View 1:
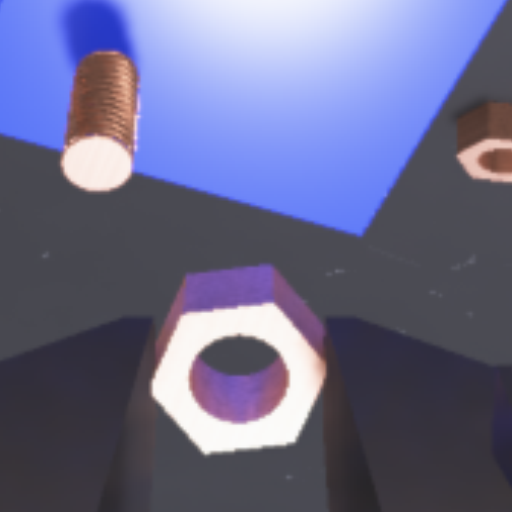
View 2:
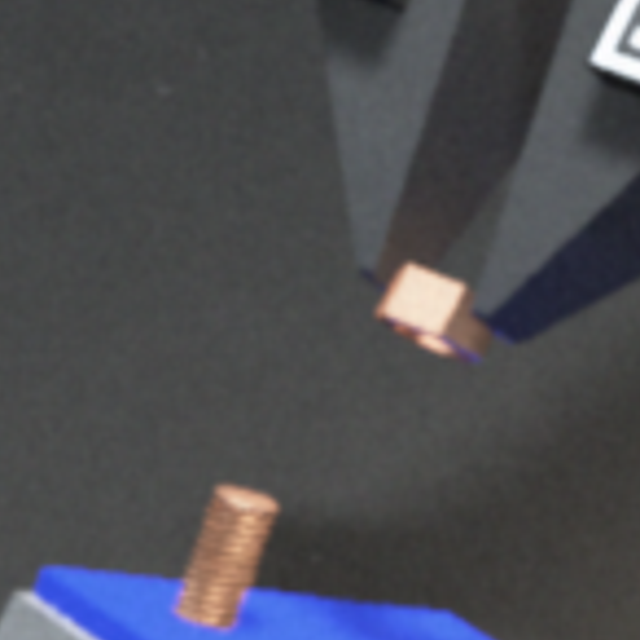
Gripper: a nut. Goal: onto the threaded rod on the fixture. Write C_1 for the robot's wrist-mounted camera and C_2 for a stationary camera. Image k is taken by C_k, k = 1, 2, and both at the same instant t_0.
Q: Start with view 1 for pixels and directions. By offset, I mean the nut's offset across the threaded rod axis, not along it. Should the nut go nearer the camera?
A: No
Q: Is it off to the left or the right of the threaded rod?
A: right
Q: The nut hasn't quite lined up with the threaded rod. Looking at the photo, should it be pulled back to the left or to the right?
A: It should be pulled back to the left.
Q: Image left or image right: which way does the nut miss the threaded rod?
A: Image right
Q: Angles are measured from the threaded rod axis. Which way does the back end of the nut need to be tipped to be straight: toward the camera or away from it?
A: The back end needs to be tipped away from the camera.
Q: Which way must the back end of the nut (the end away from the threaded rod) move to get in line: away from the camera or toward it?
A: Away from the camera
